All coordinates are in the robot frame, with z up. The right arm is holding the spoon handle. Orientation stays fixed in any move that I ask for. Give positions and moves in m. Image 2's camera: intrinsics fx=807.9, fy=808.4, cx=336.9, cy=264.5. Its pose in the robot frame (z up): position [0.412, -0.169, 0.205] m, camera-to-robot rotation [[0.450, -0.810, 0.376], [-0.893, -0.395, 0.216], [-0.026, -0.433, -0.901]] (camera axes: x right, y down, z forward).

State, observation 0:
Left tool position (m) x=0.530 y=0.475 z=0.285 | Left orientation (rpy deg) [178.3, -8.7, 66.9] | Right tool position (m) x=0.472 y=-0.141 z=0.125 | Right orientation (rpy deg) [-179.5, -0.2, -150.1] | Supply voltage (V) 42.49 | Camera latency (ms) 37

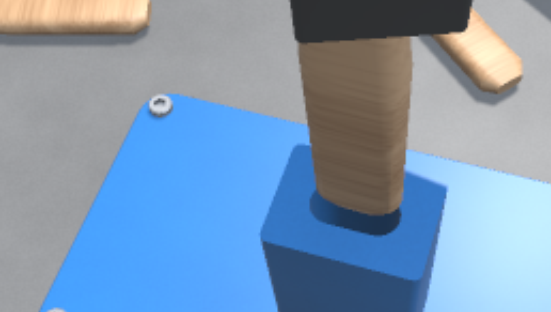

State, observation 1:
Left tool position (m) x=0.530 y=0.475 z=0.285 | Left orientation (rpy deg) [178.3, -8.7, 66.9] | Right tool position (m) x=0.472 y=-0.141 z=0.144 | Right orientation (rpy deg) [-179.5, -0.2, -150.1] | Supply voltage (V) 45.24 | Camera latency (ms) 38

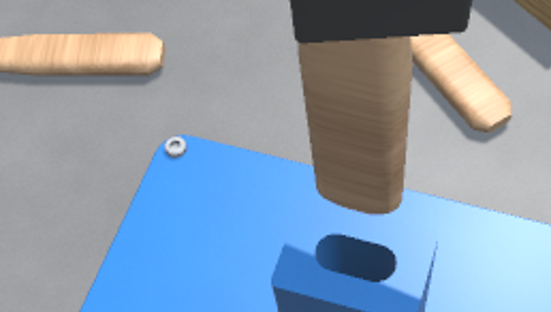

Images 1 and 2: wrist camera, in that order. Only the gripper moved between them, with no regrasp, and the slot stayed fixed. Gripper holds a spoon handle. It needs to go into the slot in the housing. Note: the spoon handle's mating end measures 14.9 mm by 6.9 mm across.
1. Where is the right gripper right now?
x=0.472 y=-0.141 z=0.144

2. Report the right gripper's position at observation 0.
x=0.472 y=-0.141 z=0.125

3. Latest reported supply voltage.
45.24 V
